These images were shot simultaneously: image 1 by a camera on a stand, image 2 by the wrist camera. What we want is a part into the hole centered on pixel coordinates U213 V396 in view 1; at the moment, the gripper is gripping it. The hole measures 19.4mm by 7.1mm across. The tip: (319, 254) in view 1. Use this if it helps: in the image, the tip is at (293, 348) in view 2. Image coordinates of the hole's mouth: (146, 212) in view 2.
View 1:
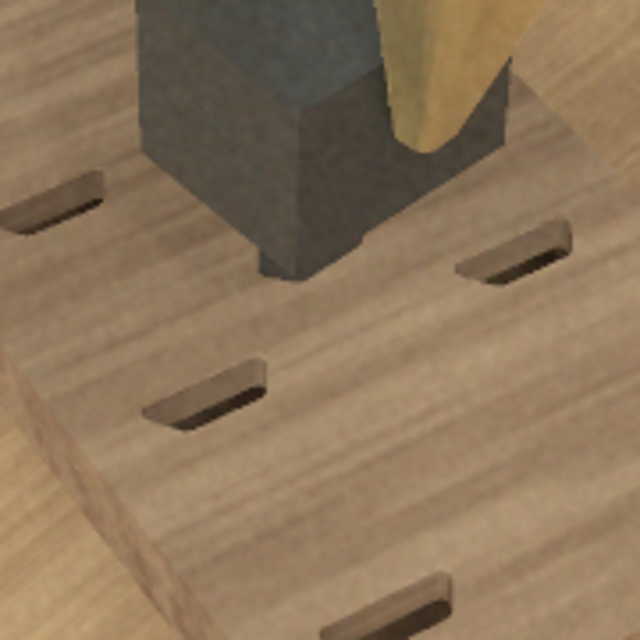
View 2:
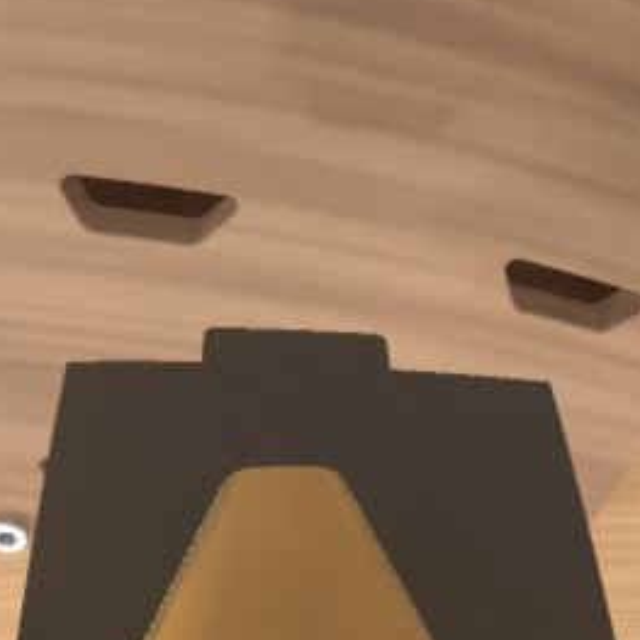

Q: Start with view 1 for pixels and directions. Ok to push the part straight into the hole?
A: No. Turn the part 9° clockwise, as seen from its tail end. Move the part 14.4 mm left and 7.5 mm towards the camera. Then slide it straight in.
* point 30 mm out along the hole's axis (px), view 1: (208, 237)
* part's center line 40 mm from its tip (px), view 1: (325, 28)
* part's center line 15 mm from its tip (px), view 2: (297, 459)
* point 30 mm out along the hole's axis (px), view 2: (117, 388)
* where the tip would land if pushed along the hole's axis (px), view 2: (289, 243)
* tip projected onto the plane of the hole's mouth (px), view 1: (318, 355)
